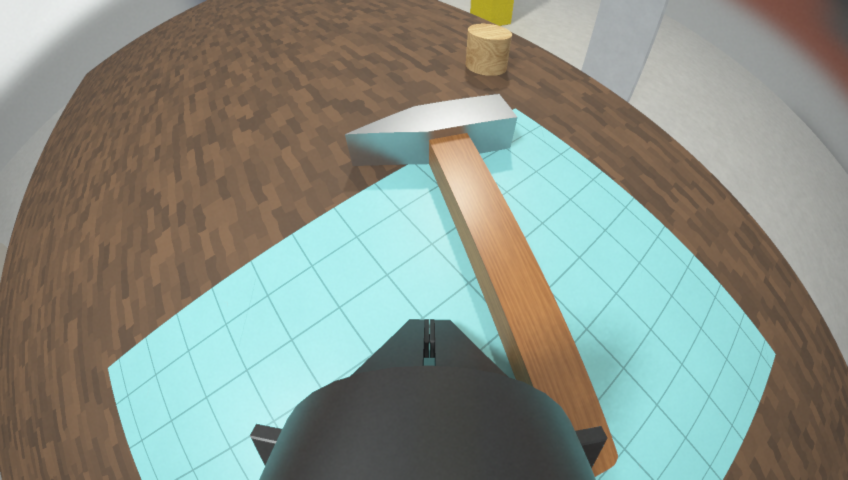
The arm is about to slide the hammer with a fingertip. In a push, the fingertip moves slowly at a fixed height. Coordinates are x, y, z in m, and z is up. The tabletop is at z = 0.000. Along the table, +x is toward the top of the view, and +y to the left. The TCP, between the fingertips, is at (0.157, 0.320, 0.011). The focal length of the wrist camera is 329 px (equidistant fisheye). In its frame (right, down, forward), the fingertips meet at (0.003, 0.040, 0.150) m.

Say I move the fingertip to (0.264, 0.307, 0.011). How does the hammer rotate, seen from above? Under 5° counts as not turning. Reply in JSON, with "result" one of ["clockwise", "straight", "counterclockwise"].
{"result": "counterclockwise"}
